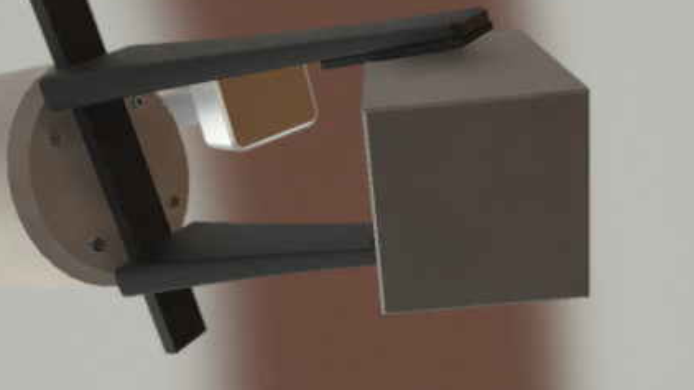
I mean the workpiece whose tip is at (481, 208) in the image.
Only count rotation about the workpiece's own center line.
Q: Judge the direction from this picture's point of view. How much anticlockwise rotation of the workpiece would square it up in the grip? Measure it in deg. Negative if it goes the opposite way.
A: 9
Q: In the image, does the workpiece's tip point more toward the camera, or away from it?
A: Toward
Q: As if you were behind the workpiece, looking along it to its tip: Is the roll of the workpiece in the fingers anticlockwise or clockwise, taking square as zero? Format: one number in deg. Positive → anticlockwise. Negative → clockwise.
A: 9
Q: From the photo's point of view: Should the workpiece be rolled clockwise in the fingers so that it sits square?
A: No
